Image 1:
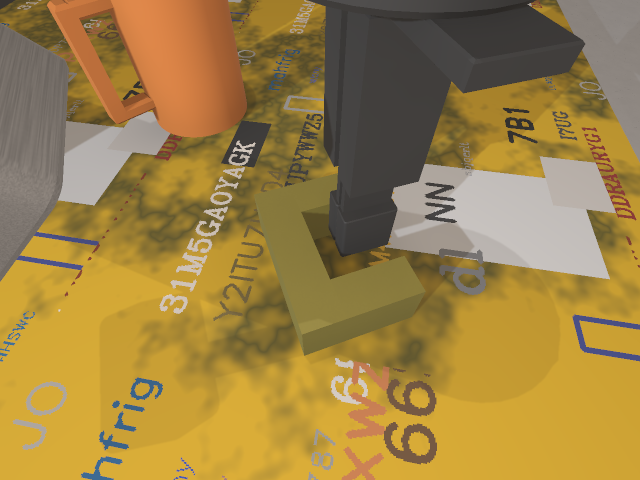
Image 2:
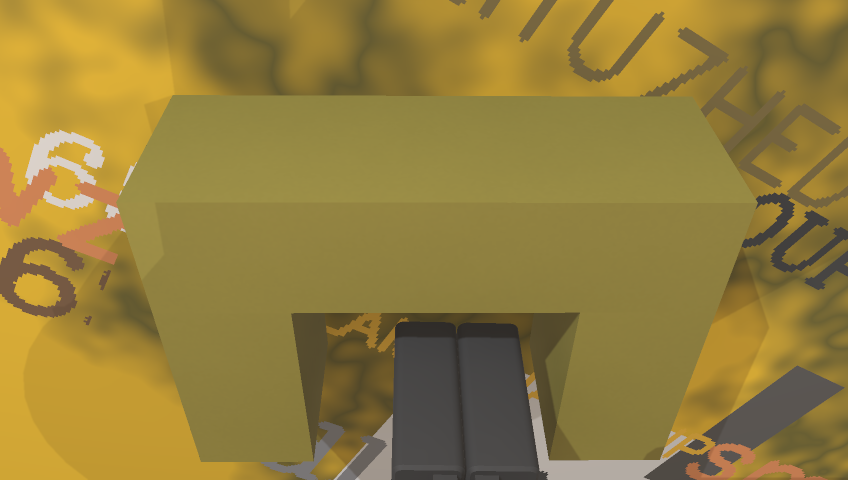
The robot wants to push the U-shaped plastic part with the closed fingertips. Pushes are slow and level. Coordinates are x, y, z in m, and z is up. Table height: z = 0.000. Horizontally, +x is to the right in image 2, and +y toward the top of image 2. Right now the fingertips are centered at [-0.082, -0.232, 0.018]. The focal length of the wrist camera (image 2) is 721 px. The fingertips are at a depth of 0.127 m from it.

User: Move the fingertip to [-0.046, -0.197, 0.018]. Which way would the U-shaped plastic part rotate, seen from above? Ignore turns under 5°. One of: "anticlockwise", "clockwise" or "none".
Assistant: anticlockwise
